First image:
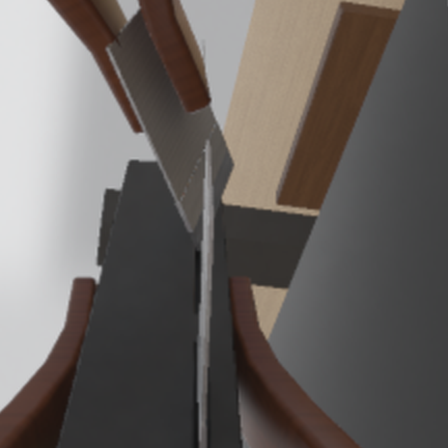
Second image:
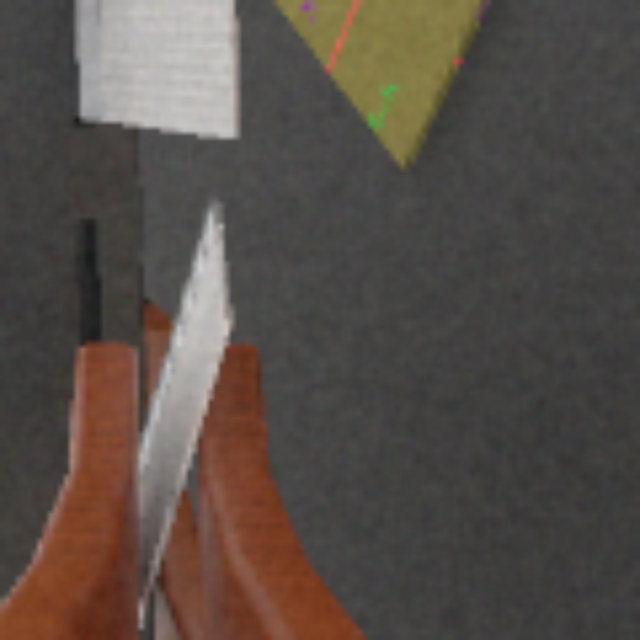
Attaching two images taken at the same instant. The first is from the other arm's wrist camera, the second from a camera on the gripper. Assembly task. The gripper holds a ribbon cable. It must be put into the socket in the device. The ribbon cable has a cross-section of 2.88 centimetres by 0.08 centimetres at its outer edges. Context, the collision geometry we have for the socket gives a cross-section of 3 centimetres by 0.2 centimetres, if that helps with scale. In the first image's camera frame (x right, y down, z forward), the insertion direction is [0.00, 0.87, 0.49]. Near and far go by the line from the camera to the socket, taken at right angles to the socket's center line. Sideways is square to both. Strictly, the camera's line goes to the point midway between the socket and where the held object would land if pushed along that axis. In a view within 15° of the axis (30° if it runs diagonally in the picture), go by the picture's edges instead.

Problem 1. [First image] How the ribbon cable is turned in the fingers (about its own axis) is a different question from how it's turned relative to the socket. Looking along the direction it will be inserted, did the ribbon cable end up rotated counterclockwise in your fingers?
No
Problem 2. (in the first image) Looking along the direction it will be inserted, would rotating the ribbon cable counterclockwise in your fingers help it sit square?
Yes
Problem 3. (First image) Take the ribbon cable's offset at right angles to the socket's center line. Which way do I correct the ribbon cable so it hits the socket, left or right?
left
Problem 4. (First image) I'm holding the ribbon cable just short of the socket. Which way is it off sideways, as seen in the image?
Right.
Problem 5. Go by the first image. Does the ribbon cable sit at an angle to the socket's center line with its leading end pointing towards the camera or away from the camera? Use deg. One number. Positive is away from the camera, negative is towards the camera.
8
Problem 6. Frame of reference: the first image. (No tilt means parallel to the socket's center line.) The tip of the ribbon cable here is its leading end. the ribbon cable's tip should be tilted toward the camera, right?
yes
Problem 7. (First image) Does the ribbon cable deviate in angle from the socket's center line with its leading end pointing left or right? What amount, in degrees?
22° right
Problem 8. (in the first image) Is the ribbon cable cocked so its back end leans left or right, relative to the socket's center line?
left
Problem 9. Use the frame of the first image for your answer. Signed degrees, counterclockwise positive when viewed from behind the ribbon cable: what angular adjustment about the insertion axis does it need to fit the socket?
+16
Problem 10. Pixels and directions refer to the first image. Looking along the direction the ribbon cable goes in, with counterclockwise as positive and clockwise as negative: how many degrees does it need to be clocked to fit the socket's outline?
16°
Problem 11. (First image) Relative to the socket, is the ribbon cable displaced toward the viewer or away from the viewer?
Away from the viewer
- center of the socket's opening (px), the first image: (200, 273)
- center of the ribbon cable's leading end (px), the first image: (217, 204)
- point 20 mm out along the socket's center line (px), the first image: (203, 173)
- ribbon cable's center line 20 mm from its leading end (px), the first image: (177, 110)
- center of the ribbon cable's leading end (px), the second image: (171, 349)
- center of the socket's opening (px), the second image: (95, 377)
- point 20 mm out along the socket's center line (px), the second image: (175, 416)
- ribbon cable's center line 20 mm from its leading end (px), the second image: (172, 423)
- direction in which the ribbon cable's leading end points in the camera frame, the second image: [0.03, -0.34, 0.94]
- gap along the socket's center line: 12.4 mm
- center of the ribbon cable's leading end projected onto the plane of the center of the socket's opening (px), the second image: (121, 329)
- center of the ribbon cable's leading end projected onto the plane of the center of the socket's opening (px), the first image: (214, 263)
